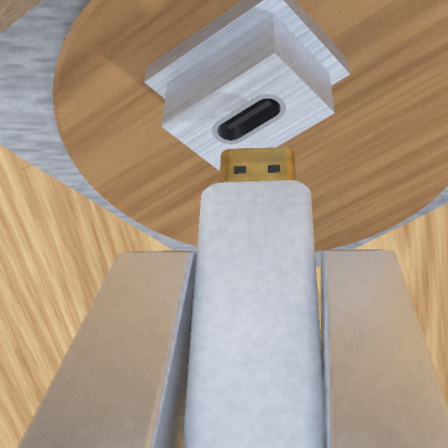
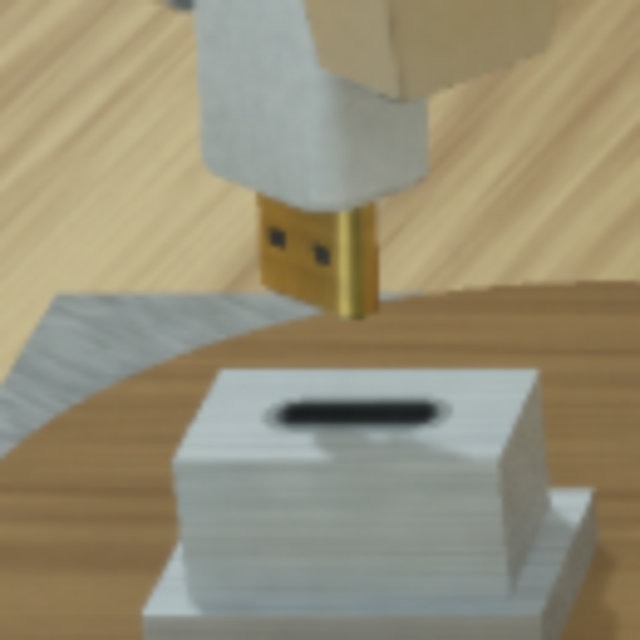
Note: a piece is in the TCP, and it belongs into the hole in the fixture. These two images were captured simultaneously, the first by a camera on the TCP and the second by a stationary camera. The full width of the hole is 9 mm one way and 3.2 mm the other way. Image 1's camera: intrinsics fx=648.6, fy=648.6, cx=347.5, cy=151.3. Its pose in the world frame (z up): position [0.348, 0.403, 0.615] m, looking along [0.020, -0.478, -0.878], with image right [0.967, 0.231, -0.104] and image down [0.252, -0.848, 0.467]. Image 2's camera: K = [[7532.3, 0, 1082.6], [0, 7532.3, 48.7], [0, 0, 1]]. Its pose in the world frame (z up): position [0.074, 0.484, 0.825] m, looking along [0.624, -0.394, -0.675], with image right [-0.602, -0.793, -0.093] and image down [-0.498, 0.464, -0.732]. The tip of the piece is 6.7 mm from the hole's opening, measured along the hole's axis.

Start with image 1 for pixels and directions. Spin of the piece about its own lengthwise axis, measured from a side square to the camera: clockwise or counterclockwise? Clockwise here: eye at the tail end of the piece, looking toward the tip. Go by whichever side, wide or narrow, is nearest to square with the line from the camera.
counterclockwise

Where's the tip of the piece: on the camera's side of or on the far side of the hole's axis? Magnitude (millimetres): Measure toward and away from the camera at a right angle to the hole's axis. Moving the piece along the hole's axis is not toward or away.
camera's side, 0.9 mm

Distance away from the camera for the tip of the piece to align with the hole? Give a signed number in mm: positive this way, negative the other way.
0.9

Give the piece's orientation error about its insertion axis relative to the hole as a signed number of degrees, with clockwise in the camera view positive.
37°

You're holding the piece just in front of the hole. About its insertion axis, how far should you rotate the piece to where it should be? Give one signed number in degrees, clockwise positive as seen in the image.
-37°

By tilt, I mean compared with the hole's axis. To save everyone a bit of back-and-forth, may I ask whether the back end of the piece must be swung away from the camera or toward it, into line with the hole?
Toward

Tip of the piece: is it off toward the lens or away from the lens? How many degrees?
Toward the lens, 4°

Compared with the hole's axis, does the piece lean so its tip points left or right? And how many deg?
right, 1 deg
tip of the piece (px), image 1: [257, 153]
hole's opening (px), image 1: [248, 119]
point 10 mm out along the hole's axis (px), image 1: [248, 180]
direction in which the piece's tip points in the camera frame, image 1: [-0.09, -0.75, 0.65]
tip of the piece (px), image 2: [319, 299]
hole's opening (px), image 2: [357, 414]
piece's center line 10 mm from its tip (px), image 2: [313, 121]
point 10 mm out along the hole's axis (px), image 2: [340, 241]
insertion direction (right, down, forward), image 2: [0.05, 0.93, 0.37]
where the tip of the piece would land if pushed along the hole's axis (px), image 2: [331, 415]
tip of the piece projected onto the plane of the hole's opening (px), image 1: [257, 114]
